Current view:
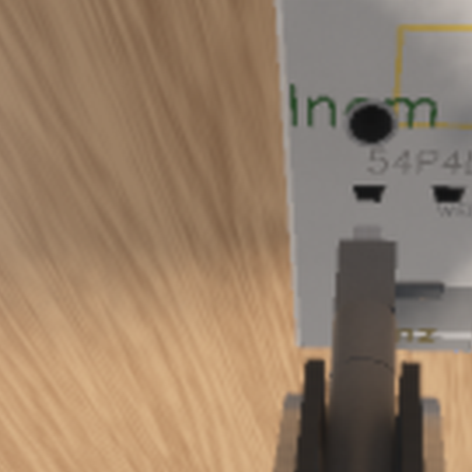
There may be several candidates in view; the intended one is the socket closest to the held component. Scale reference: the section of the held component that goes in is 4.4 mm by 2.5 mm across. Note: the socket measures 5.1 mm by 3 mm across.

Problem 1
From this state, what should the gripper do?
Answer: It's lined up and straight, so guide it straight in.
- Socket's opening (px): [368, 193]
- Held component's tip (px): [367, 230]
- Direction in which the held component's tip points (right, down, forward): [0.07, -0.78, 0.62]
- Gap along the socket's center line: 9.2 mm
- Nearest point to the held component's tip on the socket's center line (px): [367, 230]
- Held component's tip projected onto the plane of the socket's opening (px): [368, 193]
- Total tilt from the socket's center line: 0 degrees
